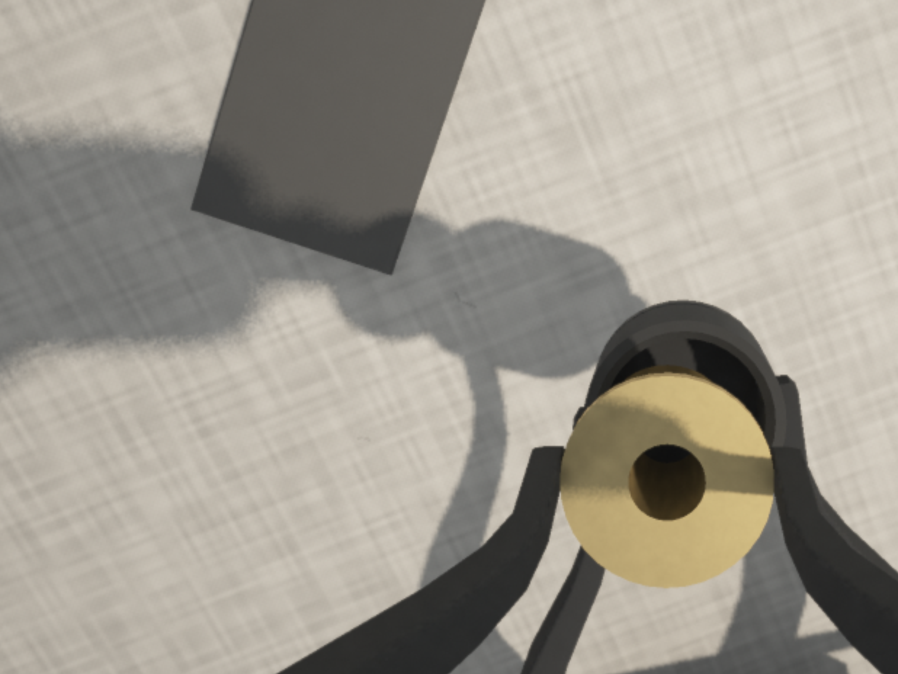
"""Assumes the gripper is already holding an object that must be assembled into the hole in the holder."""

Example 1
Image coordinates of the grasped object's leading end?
(667, 430)
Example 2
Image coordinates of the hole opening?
(684, 421)
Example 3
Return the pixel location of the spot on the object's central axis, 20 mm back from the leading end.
(667, 472)
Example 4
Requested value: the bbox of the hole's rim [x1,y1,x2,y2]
[603, 340, 766, 502]
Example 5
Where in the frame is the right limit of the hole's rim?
(766, 419)
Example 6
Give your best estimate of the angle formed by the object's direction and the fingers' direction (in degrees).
10°
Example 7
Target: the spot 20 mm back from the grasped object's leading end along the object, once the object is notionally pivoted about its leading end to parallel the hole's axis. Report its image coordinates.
(666, 472)
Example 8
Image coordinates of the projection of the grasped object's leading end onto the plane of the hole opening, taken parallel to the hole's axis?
(667, 430)
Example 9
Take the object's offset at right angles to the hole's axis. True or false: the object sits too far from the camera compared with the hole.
True
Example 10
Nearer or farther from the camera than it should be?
farther
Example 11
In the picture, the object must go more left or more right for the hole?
More right
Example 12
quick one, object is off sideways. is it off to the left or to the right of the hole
to the left
